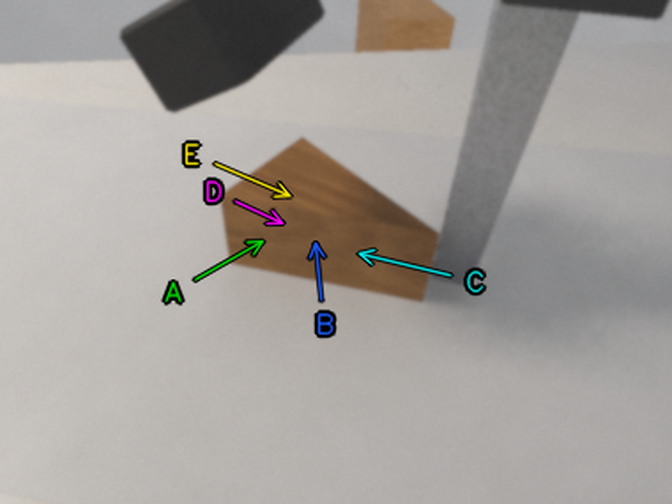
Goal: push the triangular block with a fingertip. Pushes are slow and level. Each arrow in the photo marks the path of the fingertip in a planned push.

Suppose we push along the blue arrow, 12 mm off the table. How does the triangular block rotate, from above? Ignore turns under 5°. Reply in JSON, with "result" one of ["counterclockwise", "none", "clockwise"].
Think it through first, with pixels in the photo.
The push goes from (321, 300) to (315, 243).
In the photo, it goes mostly up.
The center of mass is at (315, 219). Projected to the push's height, it's at (315, 230).
The push's line passes through the center of mass.
Pushing up, through the center of mass, slides it with almost no turn.
Answer: {"result": "none"}
